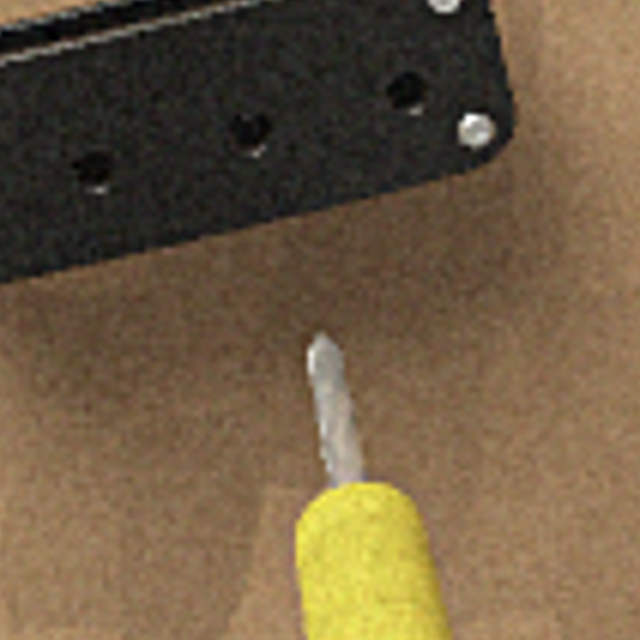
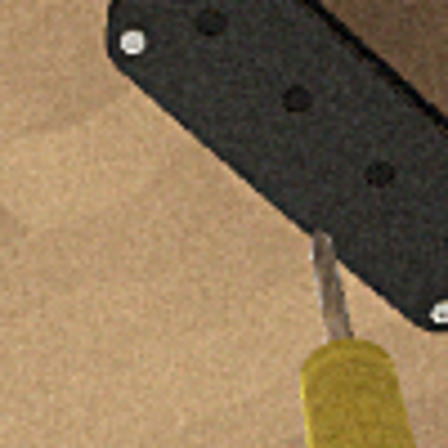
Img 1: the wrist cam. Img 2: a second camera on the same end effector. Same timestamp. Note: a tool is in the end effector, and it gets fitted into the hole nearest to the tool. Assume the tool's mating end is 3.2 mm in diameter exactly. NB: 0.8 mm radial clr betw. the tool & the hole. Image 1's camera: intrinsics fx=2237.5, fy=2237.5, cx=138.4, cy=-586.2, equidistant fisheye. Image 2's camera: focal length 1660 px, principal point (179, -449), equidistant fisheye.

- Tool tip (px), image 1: (320, 336)
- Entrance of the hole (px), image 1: (250, 133)
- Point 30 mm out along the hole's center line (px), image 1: (263, 219)
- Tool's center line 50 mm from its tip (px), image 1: (371, 594)
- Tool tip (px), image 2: (317, 230)
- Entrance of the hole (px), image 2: (297, 100)
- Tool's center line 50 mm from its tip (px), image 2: (356, 420)
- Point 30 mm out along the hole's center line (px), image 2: (312, 164)
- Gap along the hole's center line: 62.1 mm
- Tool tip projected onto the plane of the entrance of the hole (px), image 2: (287, 81)
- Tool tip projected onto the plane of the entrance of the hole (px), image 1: (280, 134)

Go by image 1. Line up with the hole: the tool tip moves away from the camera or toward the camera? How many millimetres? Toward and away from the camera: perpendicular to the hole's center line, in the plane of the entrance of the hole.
Toward, 0.8 mm

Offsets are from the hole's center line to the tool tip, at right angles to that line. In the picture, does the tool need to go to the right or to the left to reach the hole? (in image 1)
It needs to go to the left.

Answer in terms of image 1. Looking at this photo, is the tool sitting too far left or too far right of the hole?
It's sitting too far right.

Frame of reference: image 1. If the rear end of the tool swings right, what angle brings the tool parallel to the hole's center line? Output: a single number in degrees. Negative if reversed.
0.0
